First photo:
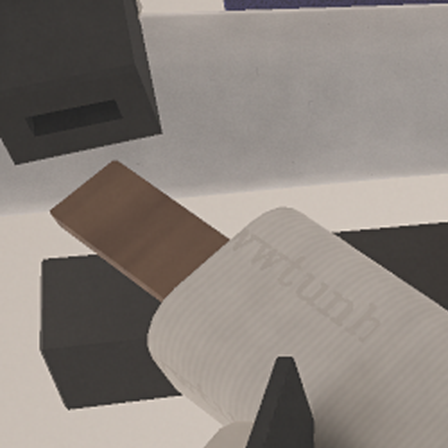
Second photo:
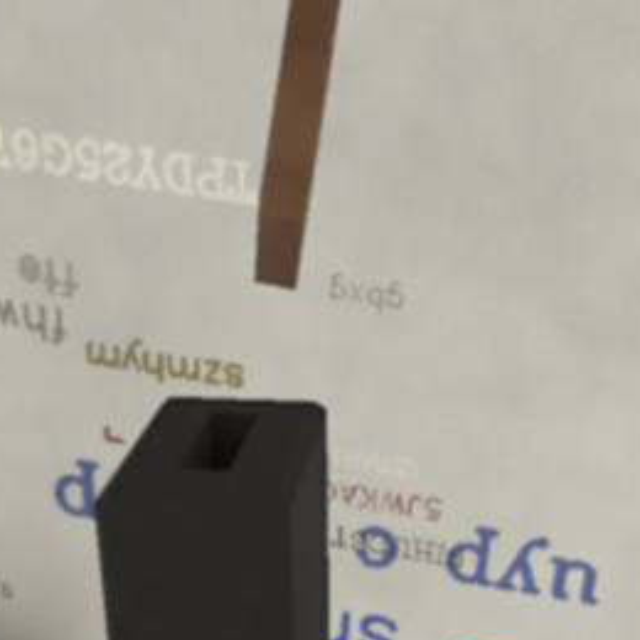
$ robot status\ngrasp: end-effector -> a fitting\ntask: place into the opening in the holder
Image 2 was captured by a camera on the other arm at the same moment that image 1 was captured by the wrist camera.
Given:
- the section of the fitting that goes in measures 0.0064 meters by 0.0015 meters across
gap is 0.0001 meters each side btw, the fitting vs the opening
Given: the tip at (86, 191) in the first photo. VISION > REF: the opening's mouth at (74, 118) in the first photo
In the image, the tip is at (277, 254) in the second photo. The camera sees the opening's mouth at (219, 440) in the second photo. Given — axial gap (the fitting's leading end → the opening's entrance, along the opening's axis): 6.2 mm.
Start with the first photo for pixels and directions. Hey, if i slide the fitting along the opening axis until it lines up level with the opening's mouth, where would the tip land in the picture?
(80, 144)

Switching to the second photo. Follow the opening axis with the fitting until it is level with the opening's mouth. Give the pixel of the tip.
(283, 446)

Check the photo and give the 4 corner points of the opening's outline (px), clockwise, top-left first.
(211, 412), (258, 413), (229, 471), (177, 469)

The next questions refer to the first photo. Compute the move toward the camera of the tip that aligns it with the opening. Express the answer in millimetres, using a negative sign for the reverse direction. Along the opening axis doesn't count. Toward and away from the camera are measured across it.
2.3

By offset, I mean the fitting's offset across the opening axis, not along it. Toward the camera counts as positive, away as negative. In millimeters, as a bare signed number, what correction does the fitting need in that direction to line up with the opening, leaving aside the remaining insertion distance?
2.3

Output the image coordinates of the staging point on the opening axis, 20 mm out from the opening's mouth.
(93, 285)

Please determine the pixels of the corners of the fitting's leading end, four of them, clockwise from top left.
(47, 211), (114, 158), (123, 171), (57, 224)

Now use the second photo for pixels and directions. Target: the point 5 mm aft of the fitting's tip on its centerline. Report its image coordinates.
(301, 99)

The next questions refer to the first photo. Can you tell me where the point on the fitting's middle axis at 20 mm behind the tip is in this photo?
(272, 325)

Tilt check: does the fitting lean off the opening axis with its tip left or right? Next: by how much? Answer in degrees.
32 deg left

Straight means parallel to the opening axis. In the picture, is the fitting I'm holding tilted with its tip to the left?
Yes

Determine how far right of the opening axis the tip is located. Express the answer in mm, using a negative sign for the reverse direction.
0.2

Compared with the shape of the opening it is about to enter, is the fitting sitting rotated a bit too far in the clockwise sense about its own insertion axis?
No

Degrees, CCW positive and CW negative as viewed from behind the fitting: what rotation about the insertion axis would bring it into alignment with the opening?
-8°

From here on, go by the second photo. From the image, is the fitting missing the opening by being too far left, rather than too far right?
No

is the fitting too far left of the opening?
no

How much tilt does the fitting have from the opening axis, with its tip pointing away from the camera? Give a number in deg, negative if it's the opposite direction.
-31
